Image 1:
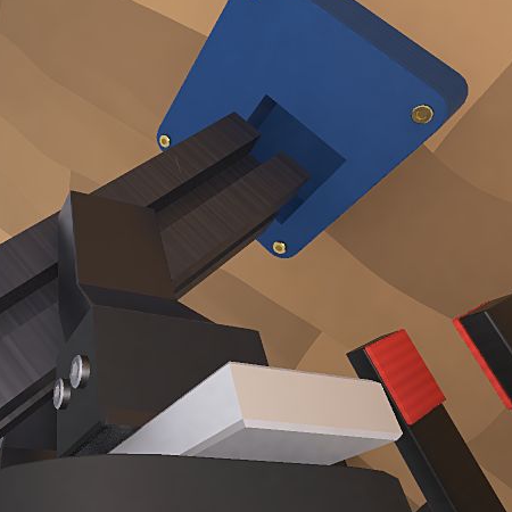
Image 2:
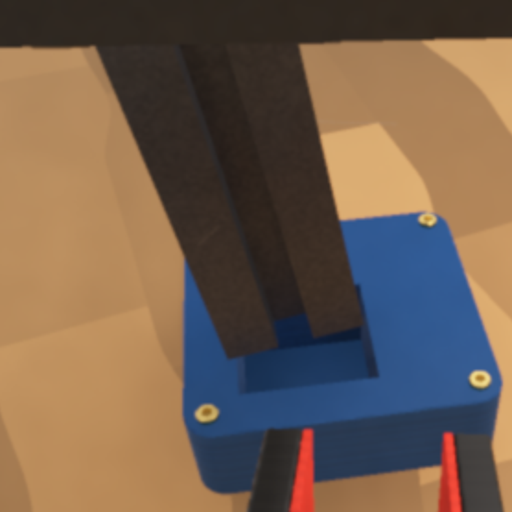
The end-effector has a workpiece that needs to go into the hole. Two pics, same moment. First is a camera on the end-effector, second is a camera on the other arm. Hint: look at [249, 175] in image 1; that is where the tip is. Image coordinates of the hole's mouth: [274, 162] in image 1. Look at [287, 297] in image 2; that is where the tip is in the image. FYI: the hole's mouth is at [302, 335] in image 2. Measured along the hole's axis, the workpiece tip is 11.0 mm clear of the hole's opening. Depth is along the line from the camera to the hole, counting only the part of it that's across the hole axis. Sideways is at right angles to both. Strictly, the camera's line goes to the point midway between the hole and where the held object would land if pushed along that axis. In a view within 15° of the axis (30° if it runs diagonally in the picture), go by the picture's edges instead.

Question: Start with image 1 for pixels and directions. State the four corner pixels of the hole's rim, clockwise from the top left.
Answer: [266, 93], [346, 160], [281, 224], [215, 164]

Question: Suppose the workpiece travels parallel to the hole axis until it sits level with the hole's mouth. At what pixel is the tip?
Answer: [265, 164]

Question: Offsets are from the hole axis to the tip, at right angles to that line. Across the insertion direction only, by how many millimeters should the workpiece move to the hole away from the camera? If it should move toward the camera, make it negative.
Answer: -3 mm

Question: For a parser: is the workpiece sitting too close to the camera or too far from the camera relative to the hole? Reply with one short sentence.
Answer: It is too far from the camera.

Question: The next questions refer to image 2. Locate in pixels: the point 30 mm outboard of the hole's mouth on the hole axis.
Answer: [292, 234]

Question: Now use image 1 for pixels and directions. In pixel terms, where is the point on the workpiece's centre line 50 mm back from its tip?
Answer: [139, 249]

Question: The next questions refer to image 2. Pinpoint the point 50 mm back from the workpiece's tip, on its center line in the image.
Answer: [223, 94]

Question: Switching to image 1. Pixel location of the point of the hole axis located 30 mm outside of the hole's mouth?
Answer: [225, 195]

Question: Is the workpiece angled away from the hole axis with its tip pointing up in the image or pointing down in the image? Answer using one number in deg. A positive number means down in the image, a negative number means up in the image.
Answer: 0

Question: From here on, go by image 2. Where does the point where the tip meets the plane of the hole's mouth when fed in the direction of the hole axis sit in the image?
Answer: [291, 332]

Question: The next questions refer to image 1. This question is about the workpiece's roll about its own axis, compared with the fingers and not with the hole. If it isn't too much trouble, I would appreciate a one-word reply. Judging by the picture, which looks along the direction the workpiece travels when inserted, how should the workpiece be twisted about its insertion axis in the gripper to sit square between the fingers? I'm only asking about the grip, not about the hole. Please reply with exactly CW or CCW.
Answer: CW

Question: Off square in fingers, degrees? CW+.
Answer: -2°

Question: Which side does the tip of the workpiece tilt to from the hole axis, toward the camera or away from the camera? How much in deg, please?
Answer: toward, 8°

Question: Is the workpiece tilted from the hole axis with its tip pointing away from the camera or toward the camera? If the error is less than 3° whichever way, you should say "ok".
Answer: toward
